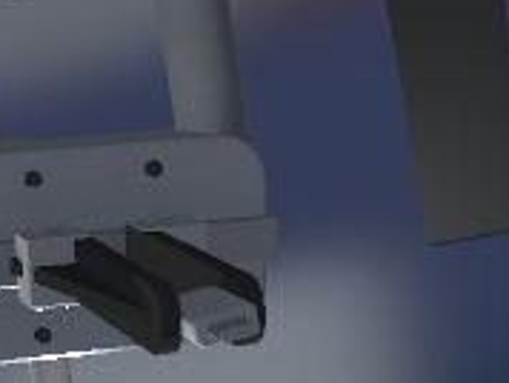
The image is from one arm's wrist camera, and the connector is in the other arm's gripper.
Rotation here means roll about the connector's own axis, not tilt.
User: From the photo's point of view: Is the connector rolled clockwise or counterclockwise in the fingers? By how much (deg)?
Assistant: 10° counterclockwise
